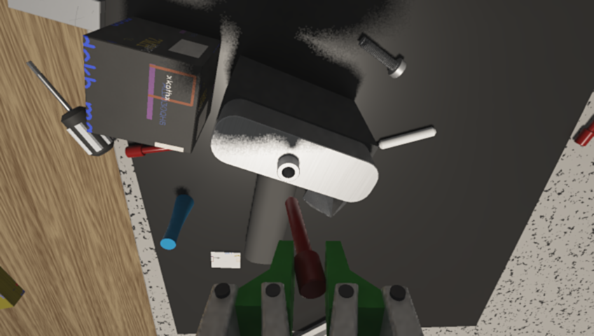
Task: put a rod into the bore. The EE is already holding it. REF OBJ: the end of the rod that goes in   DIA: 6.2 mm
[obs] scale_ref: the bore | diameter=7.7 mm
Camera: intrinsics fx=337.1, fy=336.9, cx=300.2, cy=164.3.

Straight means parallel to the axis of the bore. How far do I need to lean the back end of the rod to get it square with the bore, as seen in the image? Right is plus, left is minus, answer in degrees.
-7°
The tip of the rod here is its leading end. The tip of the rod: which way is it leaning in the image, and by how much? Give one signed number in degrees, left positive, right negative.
7°
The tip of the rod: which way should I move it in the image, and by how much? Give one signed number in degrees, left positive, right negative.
-7°
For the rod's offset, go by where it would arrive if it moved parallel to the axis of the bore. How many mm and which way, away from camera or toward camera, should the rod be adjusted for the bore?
3 mm away from the camera.
